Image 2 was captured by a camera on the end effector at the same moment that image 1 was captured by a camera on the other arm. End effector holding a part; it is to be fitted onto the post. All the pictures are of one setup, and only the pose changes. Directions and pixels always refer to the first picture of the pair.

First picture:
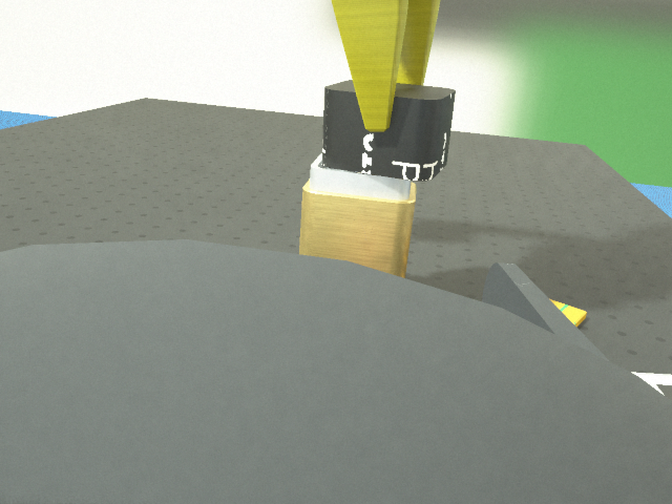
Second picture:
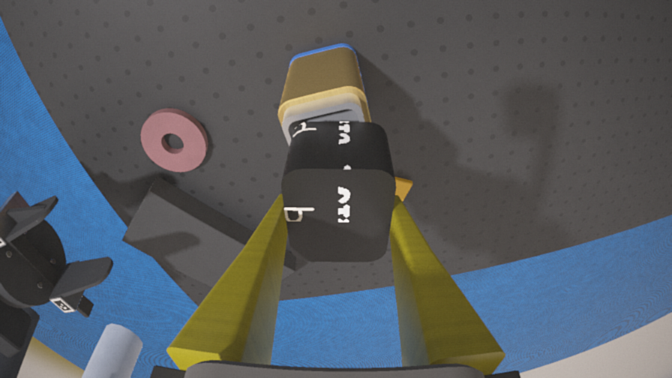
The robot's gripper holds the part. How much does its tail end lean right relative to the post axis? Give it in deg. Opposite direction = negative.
-1.7
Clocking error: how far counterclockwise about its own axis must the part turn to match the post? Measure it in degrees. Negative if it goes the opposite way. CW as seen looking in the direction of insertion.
13.8
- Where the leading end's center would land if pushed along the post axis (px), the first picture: (384, 166)
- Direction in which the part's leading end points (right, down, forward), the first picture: [-0.05, 0.92, 0.40]

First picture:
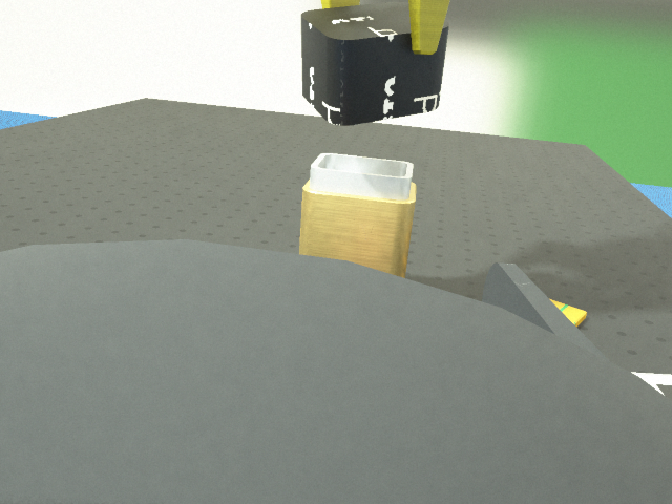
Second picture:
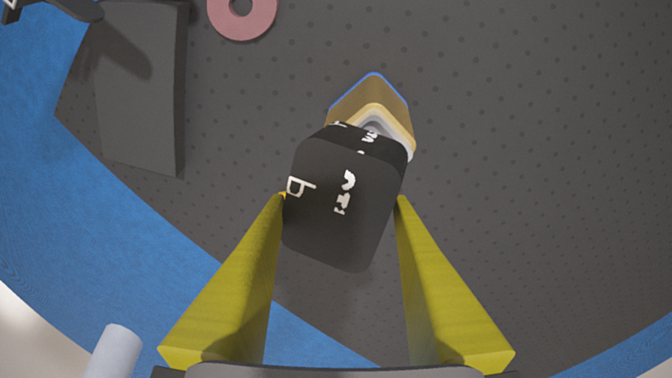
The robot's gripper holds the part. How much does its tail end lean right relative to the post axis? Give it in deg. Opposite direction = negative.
-2.5
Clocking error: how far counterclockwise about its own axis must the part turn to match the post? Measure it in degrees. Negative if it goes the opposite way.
-32.1
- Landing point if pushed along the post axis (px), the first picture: (363, 168)
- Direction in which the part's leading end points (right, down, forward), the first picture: [-0.01, 0.79, 0.61]

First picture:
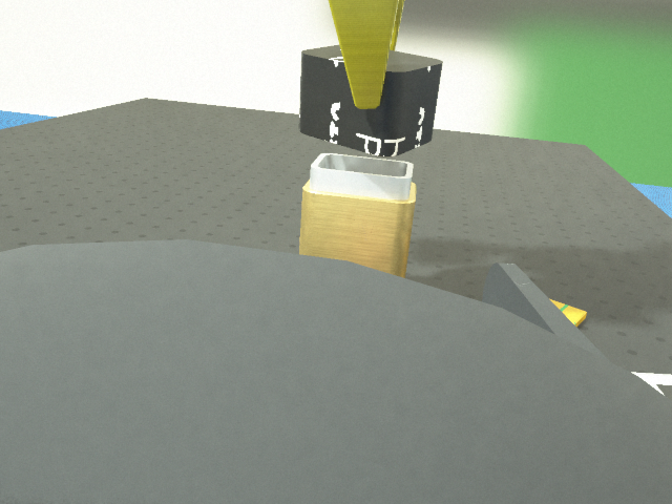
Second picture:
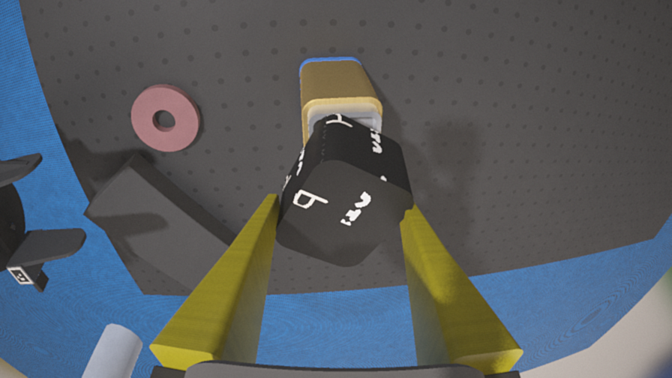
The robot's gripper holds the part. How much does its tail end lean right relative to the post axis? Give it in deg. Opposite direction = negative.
-0.4
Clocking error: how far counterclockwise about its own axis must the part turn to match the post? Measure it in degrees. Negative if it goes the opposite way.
28.7
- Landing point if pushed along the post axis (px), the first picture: (362, 166)
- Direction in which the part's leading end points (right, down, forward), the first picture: [-0.06, 0.88, 0.48]
